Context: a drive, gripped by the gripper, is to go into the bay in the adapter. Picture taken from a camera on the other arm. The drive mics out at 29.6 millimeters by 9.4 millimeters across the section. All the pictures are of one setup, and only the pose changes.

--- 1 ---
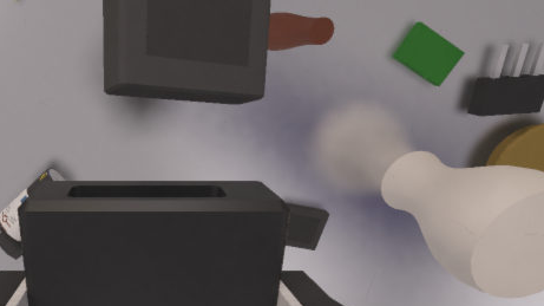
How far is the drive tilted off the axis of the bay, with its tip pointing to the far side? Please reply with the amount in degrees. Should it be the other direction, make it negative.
-10.5

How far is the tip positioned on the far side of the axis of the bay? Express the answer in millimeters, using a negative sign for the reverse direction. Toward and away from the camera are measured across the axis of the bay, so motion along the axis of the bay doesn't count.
0.4
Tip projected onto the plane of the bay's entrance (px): (182, 191)

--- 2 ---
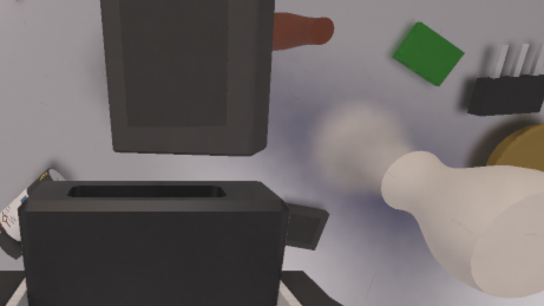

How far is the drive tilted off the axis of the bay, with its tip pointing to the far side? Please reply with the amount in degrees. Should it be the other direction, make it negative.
1.3

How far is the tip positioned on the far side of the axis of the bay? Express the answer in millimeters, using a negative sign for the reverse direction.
0.8
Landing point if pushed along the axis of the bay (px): (184, 190)

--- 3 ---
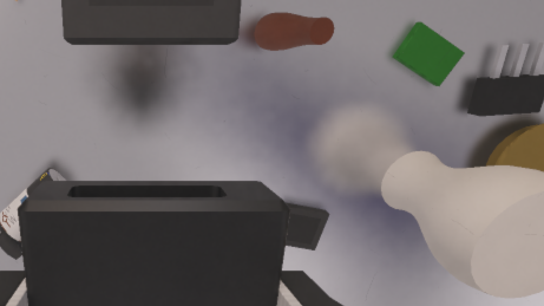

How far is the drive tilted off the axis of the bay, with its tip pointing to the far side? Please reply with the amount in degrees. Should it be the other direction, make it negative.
0.0

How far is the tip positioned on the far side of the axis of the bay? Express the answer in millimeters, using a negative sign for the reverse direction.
-0.5
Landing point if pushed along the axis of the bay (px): (149, 191)

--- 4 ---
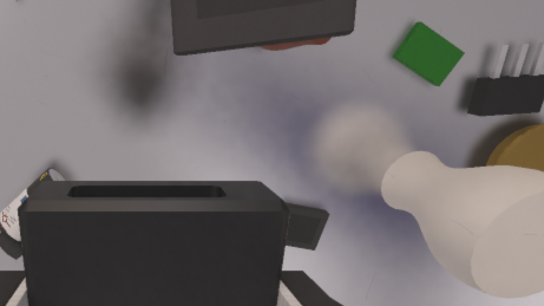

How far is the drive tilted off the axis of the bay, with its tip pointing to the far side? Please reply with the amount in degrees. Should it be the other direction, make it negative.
1.8
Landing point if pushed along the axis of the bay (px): (245, 191)

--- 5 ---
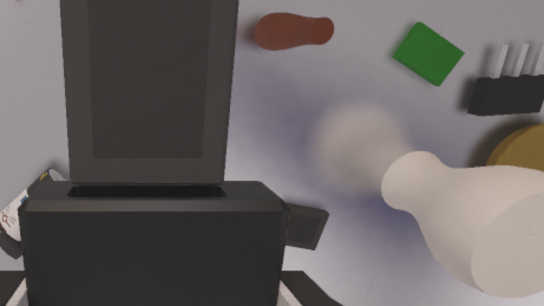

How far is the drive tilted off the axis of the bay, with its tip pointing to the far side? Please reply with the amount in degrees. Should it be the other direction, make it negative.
0.2

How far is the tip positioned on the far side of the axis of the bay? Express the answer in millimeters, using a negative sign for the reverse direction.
-0.1
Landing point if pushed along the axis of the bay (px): (146, 191)

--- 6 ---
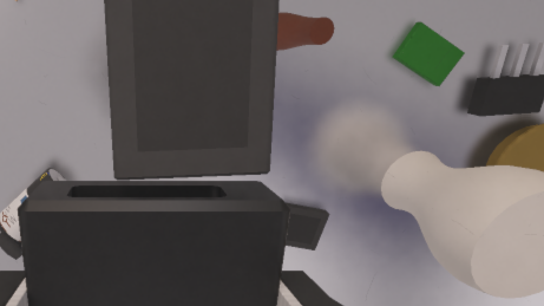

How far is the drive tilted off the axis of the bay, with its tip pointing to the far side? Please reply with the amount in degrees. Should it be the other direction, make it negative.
-5.5

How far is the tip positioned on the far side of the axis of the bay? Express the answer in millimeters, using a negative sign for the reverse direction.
-0.2
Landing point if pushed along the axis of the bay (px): (189, 191)

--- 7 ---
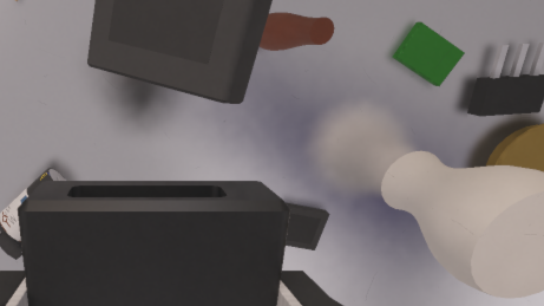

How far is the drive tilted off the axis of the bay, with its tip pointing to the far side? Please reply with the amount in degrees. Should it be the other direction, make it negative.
3.9

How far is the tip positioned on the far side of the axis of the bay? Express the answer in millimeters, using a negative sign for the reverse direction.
0.7
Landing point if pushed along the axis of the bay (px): (160, 190)

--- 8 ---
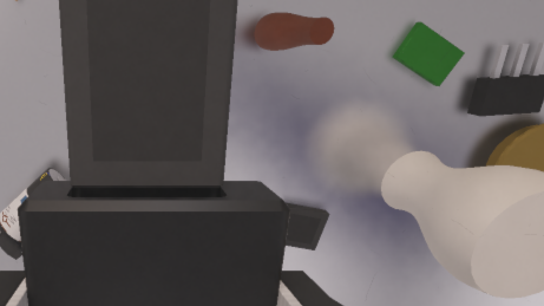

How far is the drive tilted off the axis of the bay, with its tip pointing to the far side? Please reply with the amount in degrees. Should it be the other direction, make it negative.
0.0

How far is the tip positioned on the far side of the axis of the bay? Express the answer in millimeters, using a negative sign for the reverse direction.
0.0
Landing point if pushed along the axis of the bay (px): (146, 191)
